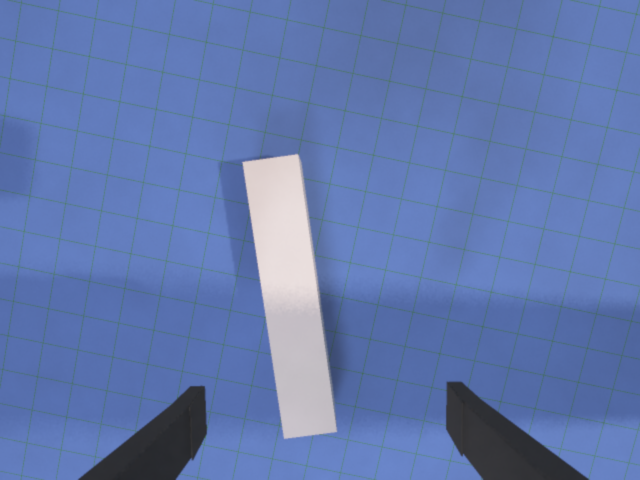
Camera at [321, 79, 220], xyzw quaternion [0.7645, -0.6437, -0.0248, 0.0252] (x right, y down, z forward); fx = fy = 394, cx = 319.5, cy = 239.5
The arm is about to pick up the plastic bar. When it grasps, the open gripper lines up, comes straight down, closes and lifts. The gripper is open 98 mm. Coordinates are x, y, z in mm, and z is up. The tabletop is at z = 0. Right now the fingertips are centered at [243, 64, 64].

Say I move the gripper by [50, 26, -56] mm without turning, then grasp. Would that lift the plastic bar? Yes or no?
Yes
